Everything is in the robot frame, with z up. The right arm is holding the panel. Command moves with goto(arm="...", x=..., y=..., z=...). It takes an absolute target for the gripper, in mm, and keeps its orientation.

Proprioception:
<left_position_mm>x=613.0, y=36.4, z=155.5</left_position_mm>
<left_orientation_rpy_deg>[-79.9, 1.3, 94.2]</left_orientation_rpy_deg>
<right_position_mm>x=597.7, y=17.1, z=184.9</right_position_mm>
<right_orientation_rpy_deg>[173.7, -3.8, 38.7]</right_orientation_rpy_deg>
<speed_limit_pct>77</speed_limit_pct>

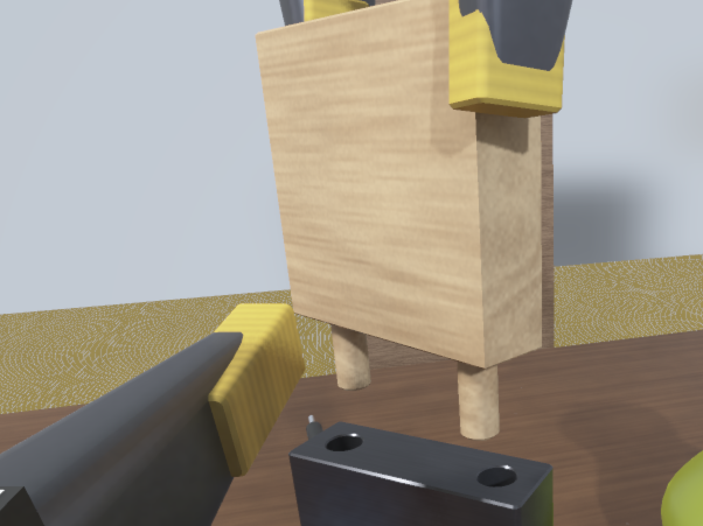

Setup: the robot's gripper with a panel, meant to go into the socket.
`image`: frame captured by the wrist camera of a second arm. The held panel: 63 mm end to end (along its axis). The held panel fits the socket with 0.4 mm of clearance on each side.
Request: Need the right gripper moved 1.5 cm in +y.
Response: goto(arm="right", x=597.7, y=32.1, z=184.9)

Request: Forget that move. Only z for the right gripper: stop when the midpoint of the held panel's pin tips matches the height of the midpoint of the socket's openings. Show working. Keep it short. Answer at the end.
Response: Now at x=597.7, y=17.1, z=184.9
Move by x=0.0, y=0.0, z=-11.9
x: 597.7 + 0.0 = 597.7
y: 17.1 + 0.0 = 17.1
z: 184.9 - 11.9 = 173.0
Final answer: goto(arm="right", x=597.7, y=17.1, z=173.0)
